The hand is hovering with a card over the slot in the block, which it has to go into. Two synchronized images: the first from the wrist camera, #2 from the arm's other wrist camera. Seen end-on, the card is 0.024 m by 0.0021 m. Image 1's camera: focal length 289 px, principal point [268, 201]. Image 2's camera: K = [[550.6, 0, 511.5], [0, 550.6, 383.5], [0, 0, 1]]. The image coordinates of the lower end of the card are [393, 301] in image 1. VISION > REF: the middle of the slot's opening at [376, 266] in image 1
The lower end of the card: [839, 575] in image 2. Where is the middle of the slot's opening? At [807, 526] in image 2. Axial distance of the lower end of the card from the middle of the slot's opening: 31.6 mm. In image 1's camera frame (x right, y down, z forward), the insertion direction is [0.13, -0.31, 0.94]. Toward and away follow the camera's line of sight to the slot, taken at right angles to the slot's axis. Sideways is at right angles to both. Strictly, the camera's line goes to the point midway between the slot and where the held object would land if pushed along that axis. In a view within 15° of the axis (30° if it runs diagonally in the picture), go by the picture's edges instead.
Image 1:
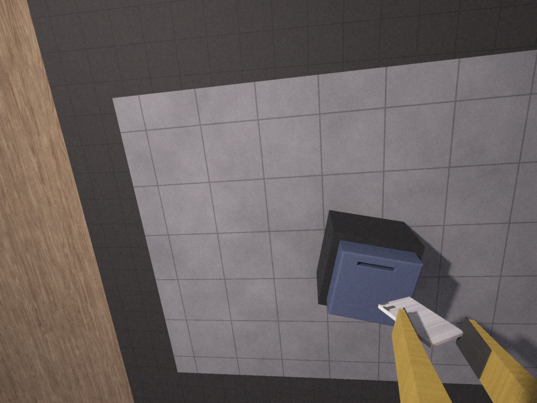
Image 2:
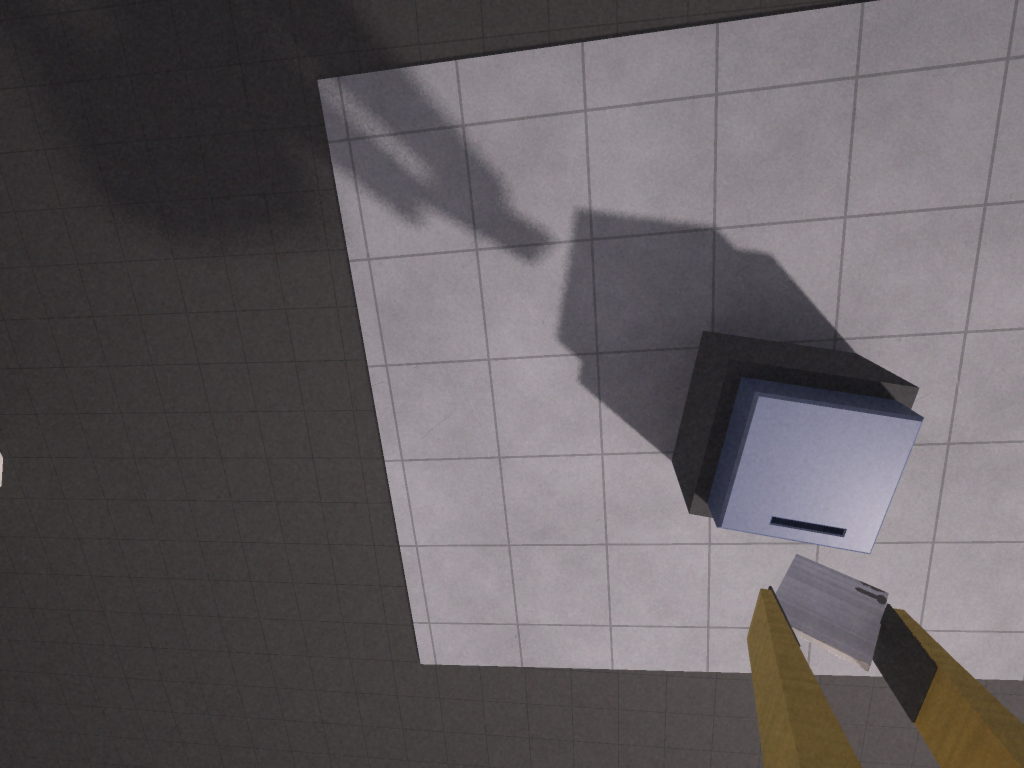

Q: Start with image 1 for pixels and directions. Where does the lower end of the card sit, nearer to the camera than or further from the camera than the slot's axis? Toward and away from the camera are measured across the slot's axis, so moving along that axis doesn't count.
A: further

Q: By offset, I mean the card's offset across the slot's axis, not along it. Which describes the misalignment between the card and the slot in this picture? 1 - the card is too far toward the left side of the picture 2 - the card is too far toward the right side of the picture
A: 2

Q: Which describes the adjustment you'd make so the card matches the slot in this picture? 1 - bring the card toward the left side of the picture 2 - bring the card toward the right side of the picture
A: 1

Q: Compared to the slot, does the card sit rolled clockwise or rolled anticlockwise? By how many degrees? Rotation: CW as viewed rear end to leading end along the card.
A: anticlockwise, 2 deg

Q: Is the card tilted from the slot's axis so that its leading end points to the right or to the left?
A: left
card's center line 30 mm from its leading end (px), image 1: [444, 337]
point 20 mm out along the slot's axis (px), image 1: [383, 284]
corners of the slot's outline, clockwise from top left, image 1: [358, 262], [395, 268], [394, 271], [357, 265]
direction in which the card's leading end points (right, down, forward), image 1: [-0.42, -0.26, 0.87]
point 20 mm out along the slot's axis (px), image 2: [832, 561]
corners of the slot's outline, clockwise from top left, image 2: [772, 517], [845, 529], [843, 535], [770, 523]
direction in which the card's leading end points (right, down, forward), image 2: [0.63, -0.26, 0.73]
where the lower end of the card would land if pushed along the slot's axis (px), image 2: [799, 517]
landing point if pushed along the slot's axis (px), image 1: [380, 271]

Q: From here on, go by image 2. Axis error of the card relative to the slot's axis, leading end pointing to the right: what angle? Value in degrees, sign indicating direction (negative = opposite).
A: 26

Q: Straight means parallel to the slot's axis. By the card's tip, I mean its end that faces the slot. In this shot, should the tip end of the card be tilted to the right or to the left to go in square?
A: It should be tilted to the left.
